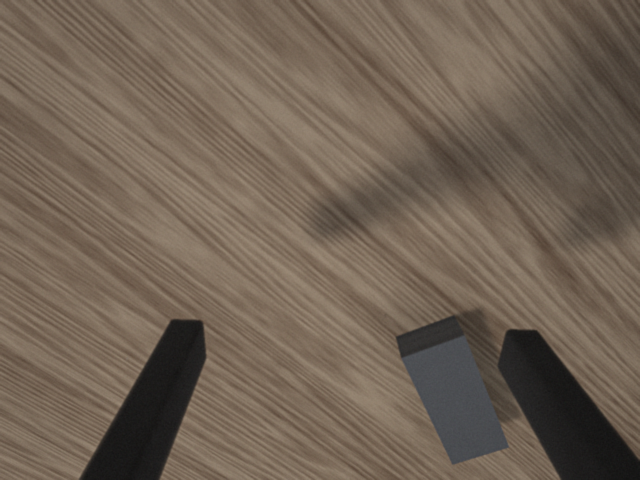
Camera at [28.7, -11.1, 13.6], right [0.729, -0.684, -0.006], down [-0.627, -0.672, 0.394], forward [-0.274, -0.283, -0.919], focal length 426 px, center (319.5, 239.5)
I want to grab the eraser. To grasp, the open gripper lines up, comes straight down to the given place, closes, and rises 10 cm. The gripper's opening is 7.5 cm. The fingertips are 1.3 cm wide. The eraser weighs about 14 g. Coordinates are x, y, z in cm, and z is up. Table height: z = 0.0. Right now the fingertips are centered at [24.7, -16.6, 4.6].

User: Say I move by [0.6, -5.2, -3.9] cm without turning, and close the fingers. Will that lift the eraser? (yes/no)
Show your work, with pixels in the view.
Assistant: Open fingertips: [350, 351] and [551, 357]
Their height above the table: 0.7 cm
Way in: clear.
The fingers overlap it by 0.6 cm from their tips.
Width at the pads: 2.8 cm
Once gripped, the pads press on it about 10° from head-on.
Weight: about 14 g
Center of mass: [453, 392], 2.1 cm horizontally from the middle of where it's gripped
The pads can hold that.
Answer: yes
